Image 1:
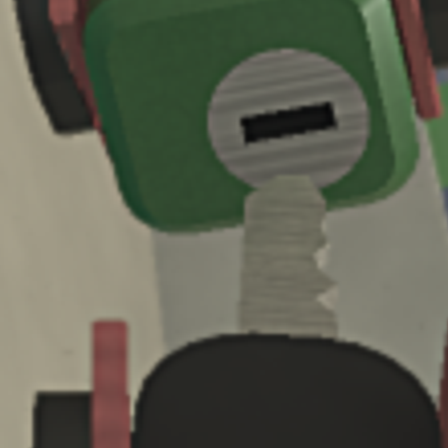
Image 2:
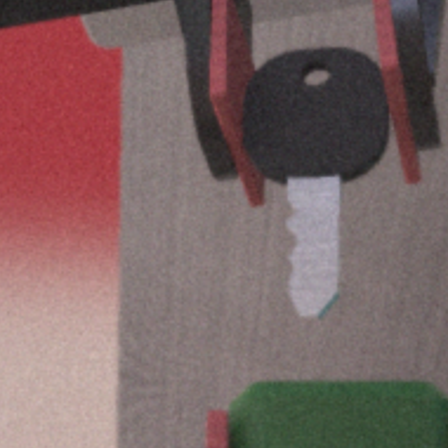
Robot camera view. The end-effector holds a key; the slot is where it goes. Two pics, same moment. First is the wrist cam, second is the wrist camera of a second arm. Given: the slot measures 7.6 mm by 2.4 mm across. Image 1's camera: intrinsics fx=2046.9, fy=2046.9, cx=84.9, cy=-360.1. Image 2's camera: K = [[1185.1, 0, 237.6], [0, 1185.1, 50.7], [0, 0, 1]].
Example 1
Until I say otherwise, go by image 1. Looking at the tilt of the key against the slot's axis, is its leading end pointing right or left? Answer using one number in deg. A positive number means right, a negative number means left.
3
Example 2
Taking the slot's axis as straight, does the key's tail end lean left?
Yes
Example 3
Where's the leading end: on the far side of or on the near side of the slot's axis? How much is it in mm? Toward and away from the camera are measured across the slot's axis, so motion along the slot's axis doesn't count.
0.0 mm
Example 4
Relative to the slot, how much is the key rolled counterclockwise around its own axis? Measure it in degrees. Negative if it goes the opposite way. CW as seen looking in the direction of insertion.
-13
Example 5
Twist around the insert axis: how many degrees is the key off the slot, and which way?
13°, clockwise
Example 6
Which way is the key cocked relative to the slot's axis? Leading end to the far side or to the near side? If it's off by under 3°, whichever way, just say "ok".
Near side
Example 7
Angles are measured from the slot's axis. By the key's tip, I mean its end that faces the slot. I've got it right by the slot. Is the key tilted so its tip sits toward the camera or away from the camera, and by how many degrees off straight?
Tip toward the camera, 6°
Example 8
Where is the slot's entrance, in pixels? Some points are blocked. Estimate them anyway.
x=288, y=122
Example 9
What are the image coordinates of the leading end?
x=293, y=185
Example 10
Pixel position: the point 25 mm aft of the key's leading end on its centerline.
x=286, y=421
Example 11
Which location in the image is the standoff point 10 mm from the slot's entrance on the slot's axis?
x=291, y=187
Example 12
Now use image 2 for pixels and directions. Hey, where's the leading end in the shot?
x=309, y=318
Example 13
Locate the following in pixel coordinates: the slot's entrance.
x=313, y=400
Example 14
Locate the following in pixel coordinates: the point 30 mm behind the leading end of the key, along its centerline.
x=316, y=103
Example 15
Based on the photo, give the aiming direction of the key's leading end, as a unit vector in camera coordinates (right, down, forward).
[-0.06, 0.84, -0.53]
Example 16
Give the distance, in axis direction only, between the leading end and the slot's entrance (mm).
9.7 mm
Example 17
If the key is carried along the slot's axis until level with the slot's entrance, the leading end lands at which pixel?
x=311, y=400
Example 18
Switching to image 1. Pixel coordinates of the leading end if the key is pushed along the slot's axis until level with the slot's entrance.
x=289, y=121
